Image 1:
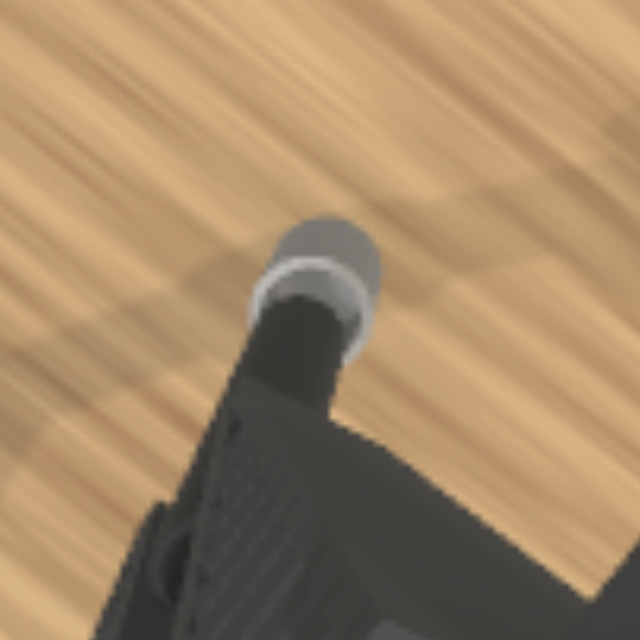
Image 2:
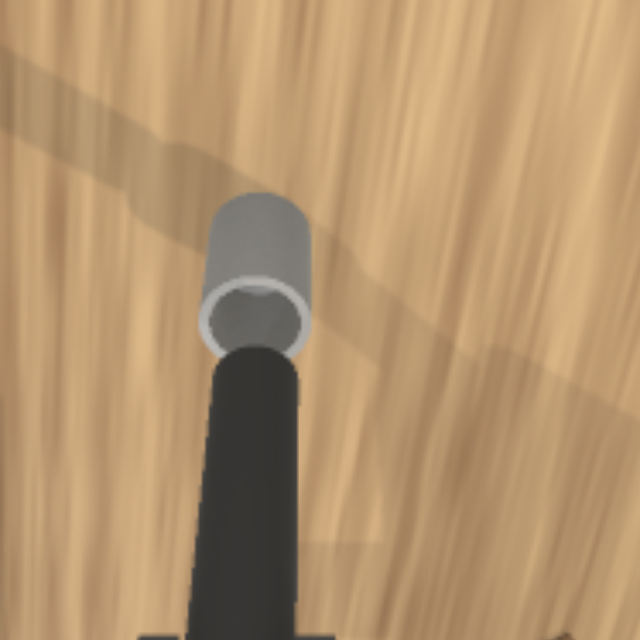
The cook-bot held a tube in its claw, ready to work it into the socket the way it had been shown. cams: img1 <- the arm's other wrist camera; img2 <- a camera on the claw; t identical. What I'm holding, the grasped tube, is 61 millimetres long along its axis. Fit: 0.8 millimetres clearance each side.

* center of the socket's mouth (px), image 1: (310, 315)
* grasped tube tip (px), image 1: (298, 340)
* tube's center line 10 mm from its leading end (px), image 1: (289, 368)
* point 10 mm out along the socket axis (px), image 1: (302, 340)
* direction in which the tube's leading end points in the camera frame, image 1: [0.19, -0.11, 0.98]
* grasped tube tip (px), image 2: (255, 380)
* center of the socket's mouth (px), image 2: (255, 323)
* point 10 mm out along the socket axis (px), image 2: (252, 371)
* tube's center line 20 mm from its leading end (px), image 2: (248, 498)
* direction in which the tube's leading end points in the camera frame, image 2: [0.00, -0.46, 0.89]
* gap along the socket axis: 12 mm
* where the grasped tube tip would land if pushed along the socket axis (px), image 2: (258, 320)
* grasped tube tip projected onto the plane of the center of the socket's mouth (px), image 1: (309, 310)
